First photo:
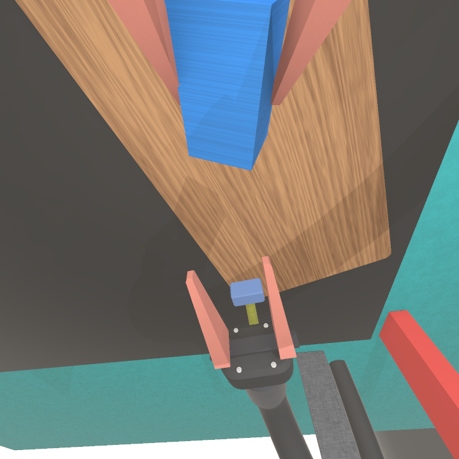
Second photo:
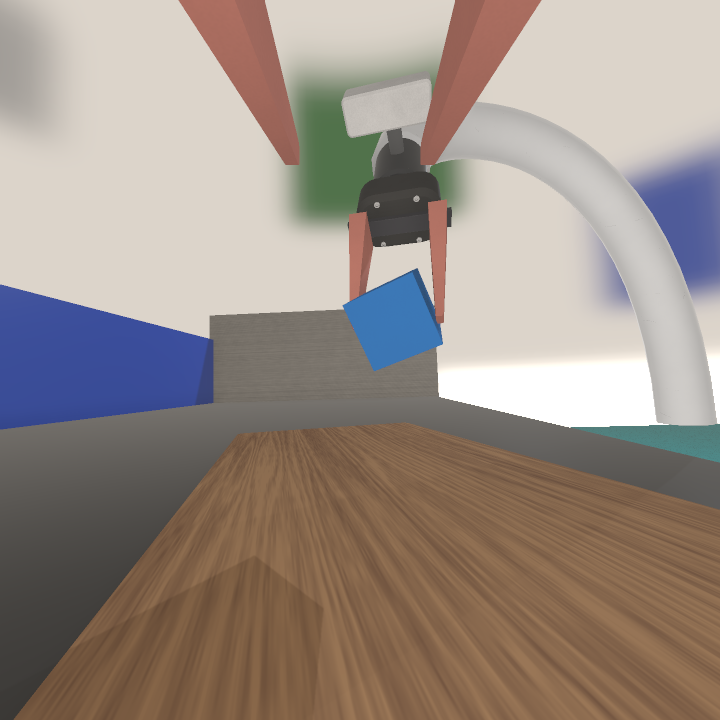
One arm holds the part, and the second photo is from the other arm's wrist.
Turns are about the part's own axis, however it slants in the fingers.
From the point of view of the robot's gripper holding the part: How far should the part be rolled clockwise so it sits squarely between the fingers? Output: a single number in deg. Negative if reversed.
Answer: -19

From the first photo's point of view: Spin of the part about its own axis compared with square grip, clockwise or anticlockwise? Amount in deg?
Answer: clockwise, 19 degrees
